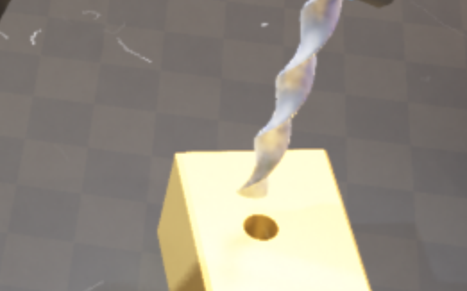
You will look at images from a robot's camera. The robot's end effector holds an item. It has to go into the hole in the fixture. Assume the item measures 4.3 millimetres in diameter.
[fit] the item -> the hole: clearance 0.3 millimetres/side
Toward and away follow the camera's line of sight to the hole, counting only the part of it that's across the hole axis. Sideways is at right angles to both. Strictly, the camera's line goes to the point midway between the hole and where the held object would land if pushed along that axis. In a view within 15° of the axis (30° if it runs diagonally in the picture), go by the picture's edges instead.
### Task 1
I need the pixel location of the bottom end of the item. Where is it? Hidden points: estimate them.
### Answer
(252, 193)

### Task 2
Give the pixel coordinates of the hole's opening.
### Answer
(260, 227)

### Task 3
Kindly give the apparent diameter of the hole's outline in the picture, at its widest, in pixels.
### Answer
37

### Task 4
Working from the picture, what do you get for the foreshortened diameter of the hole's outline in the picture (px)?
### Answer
26

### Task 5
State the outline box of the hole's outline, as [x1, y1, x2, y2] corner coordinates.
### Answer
[242, 214, 279, 240]

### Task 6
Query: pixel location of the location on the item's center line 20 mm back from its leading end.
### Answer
(293, 84)

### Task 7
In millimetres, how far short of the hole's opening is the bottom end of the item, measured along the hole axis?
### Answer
4.9 mm

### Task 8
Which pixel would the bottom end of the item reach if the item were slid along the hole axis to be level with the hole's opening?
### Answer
(244, 217)

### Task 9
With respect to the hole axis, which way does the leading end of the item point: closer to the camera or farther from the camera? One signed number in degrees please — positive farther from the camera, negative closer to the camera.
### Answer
1

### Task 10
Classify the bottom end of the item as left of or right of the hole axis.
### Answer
Left

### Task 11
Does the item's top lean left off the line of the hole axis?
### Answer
No

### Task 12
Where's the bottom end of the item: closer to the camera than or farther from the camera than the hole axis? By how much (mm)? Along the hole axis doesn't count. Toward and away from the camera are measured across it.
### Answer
0.9 mm farther

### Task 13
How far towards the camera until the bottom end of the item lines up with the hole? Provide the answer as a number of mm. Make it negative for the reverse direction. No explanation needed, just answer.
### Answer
0.9
